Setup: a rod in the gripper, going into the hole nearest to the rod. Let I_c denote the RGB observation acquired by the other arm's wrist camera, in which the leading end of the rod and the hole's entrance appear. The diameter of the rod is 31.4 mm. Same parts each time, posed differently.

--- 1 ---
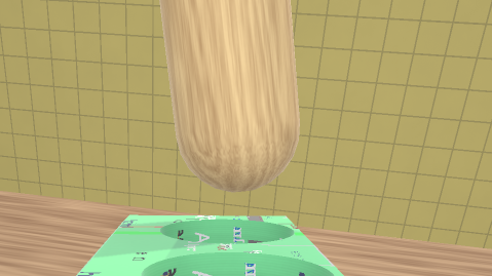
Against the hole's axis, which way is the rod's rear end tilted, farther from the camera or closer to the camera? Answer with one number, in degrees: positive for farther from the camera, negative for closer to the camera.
4

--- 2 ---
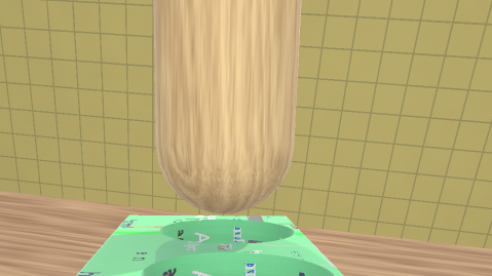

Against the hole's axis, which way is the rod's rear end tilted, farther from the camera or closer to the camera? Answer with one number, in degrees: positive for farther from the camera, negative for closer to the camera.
0

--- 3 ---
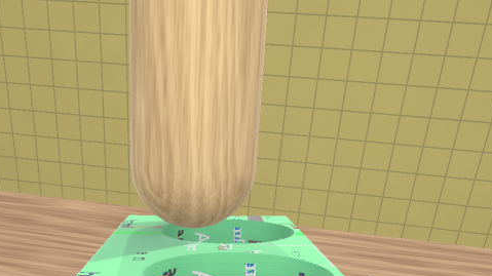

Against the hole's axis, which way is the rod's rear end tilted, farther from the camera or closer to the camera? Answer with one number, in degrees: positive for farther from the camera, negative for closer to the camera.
-4

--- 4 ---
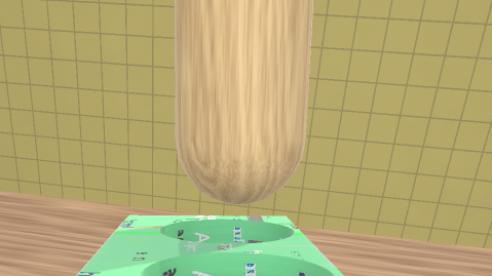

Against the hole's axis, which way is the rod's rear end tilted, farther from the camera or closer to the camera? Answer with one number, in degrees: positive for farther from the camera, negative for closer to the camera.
0

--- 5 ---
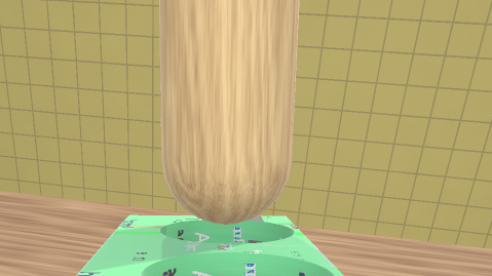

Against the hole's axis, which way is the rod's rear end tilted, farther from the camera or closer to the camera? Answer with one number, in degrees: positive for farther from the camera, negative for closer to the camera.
0

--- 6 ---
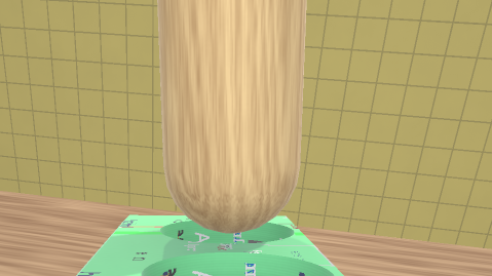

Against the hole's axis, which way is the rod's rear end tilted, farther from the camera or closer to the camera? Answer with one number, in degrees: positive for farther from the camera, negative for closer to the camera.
-2

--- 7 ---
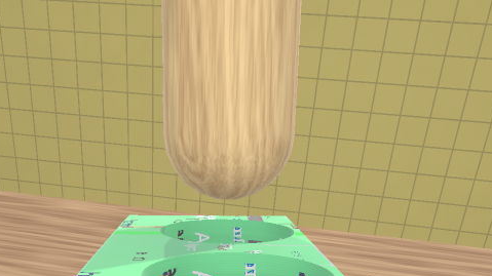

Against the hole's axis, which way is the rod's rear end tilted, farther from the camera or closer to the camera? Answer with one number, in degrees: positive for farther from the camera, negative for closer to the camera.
0

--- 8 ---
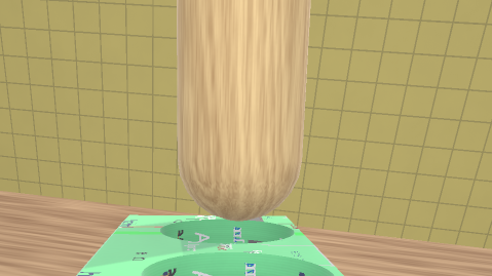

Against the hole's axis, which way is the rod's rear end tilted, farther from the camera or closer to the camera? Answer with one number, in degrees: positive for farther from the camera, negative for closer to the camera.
0
